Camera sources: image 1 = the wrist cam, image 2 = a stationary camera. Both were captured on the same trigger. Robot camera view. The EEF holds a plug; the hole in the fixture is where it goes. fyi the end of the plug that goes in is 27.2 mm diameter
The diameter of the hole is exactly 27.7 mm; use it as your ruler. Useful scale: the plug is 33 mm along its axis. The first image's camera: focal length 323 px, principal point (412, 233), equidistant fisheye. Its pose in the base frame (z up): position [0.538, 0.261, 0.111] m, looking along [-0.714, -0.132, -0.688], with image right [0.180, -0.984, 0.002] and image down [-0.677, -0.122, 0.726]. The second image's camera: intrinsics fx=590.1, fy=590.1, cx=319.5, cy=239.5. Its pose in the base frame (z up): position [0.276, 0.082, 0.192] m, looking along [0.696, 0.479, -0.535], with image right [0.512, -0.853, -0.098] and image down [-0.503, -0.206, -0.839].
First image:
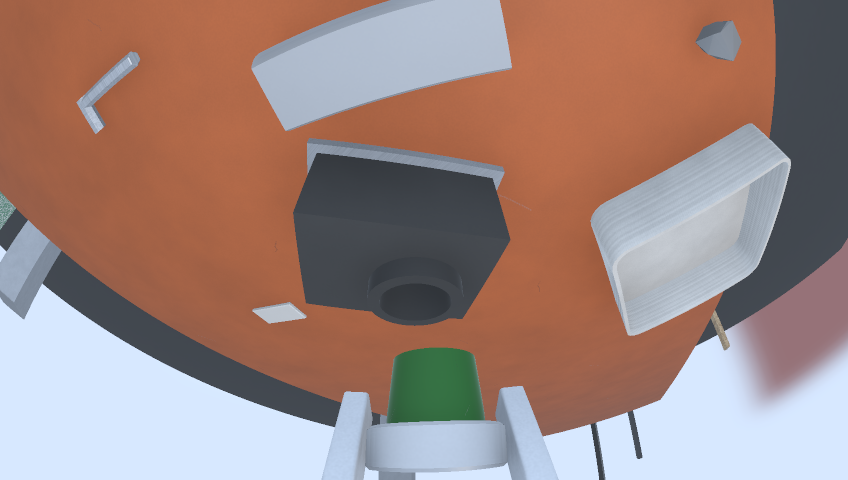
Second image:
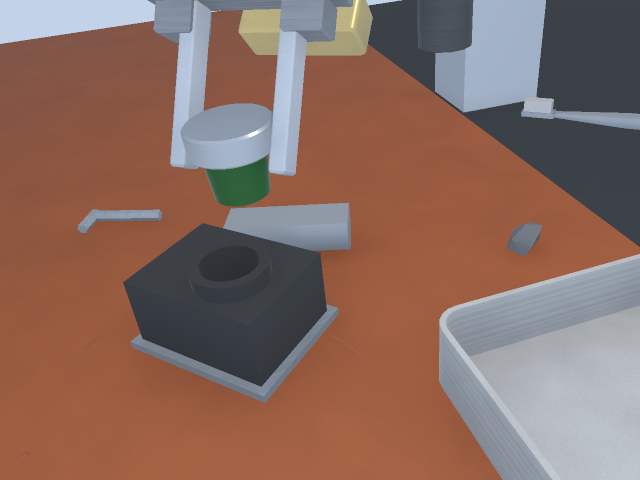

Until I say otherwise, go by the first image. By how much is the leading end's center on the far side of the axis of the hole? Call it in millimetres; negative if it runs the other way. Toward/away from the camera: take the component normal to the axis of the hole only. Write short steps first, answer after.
The first image: leading end at (434, 361), hole at (415, 303)
The second image: leading end at (242, 191), hole at (228, 262)
Let g be the gap along the axis, d the offset away from the first image's camera, and s the offset to the right in the first image
s ≈ 5.9 mm
In the first image it looks 17.7 mm out along the axis: 0.86 g + 0.51 d - 0.01 s = 17.7
In the second image it looks 28.8 mm out along the axis: 0.84 g - 0.46 d - 0.29 s = 28.8
Solving: g = 28.8 mm, d = -13.7 mm
Answer: -13.7

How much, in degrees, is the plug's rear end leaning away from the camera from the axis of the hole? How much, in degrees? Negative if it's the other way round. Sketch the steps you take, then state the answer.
If it were straight, the plug would be seen about 69° from end-on
It's seen about 72° from end-on
Its rear end leans 72 - 69 = 3° farther from the camera, so its leading end points closer to the camera
Answer: 3
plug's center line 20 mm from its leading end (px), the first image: (435, 426)
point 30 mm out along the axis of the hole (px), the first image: (415, 378)
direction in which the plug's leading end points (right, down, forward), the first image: [0.00, -0.76, 0.65]
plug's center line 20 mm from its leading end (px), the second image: (233, 150)
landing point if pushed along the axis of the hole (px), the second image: (253, 247)
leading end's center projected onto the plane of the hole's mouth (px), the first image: (431, 283)
